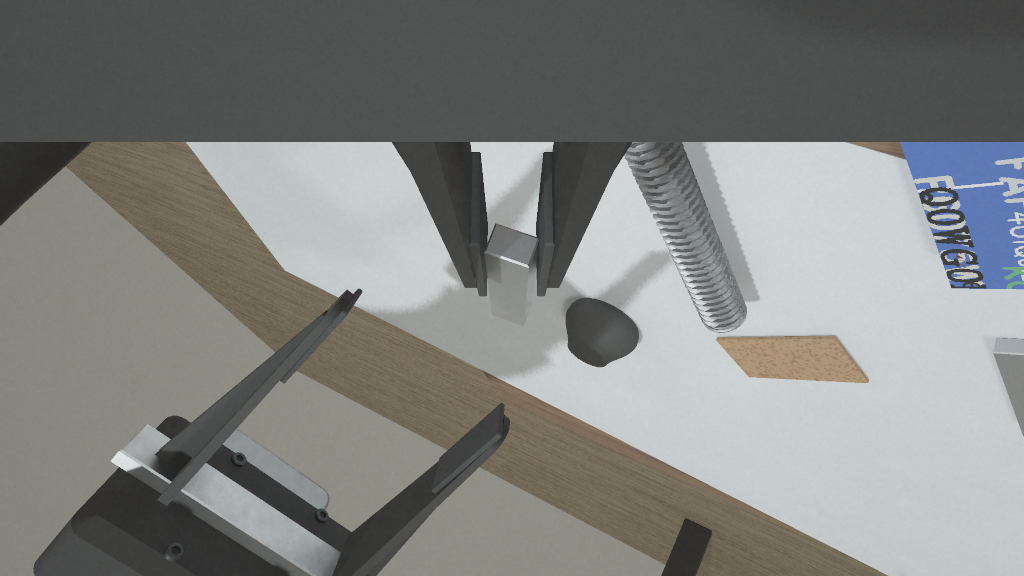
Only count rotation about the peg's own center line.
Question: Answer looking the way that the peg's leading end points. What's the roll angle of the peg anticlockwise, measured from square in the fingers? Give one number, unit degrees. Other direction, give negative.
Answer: -20
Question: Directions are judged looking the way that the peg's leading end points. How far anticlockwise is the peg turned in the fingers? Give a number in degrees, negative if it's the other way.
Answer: -20
